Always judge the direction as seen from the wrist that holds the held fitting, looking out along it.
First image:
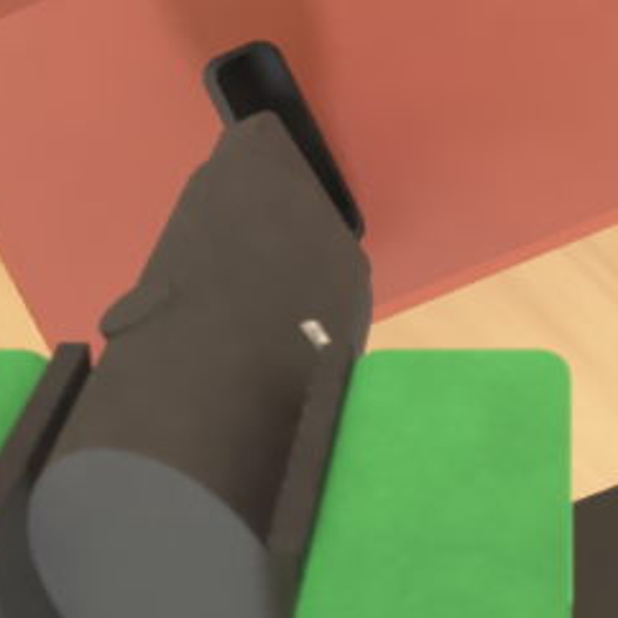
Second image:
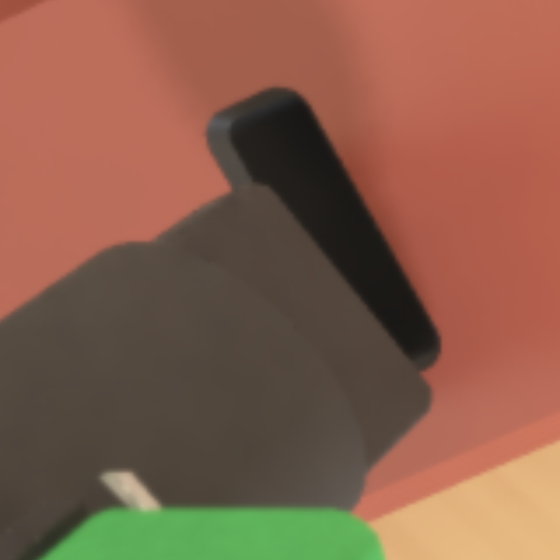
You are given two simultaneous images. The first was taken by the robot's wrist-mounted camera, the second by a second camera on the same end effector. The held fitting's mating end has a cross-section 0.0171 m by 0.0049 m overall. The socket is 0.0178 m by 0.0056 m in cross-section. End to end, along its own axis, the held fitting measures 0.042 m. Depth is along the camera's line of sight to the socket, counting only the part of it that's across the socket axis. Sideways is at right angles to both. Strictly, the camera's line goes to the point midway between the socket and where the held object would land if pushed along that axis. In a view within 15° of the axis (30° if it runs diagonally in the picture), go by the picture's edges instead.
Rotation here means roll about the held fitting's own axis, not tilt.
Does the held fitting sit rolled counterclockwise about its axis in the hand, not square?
Yes
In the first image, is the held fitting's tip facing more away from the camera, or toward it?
Away
